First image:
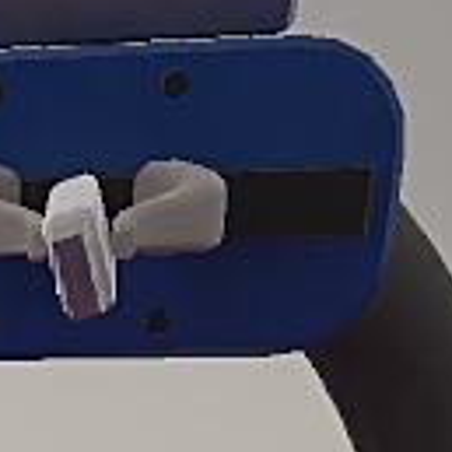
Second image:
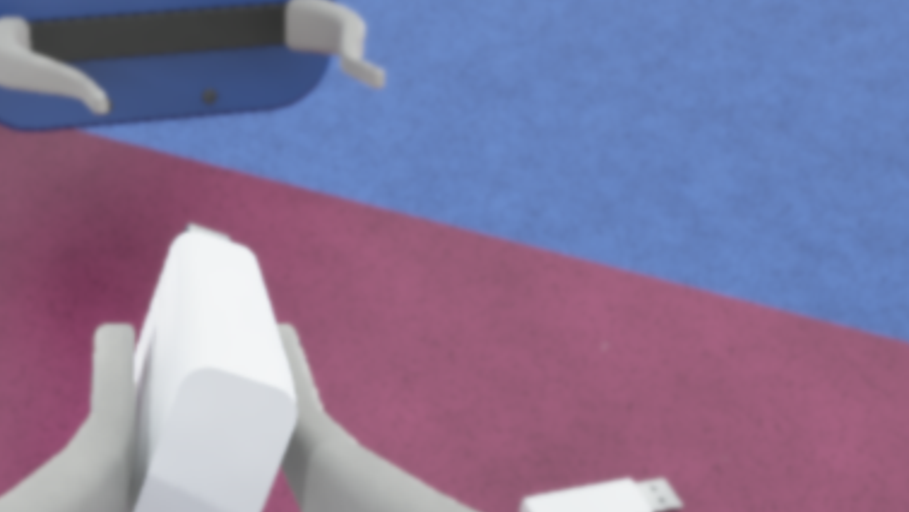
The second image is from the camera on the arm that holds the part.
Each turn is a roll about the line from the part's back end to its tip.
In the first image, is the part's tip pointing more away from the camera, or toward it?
toward
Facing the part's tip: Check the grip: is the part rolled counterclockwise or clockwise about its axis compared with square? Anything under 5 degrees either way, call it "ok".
counterclockwise
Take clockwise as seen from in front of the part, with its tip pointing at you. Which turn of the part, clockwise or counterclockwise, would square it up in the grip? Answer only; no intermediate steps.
clockwise
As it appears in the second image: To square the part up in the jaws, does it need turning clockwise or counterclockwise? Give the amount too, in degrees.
counterclockwise, 18 degrees
